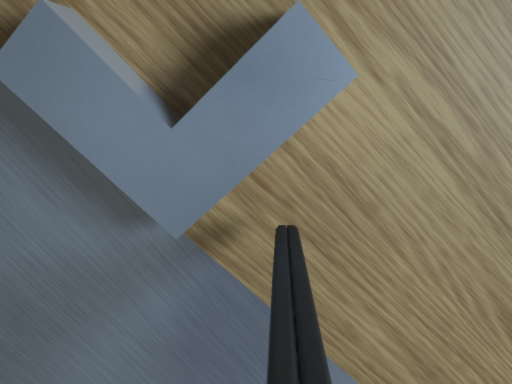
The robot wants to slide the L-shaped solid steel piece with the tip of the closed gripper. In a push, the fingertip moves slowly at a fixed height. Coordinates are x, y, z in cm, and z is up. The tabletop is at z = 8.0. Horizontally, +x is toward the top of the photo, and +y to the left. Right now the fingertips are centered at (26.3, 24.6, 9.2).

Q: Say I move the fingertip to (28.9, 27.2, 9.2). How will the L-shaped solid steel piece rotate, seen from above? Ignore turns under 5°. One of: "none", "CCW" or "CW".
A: none

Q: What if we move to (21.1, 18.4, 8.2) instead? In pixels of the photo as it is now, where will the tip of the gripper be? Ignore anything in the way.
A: (424, 329)

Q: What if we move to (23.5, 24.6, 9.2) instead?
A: (284, 296)
